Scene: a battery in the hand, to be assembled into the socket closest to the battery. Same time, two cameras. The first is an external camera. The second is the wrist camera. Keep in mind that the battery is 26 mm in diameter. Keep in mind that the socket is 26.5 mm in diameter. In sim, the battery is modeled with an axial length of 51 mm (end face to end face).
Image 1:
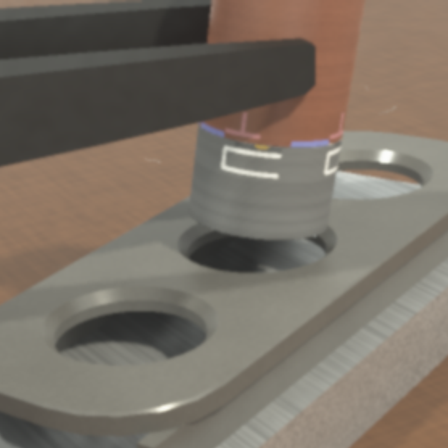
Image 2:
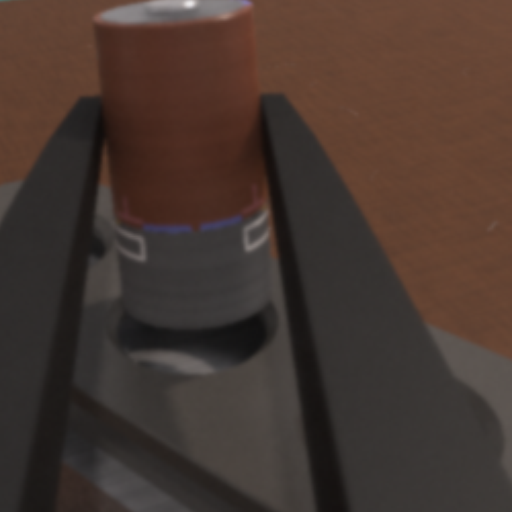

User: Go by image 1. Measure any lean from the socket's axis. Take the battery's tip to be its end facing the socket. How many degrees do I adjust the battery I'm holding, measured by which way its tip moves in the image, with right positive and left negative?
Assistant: 7.9°

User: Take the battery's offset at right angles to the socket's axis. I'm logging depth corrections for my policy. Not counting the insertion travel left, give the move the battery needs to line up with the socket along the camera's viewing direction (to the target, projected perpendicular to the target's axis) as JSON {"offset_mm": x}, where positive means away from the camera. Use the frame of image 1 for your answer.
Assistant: {"offset_mm": 1.1}

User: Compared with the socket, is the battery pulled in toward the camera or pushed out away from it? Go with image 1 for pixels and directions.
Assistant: Pulled in

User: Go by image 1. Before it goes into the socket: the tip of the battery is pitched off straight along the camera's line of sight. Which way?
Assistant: Toward the lens
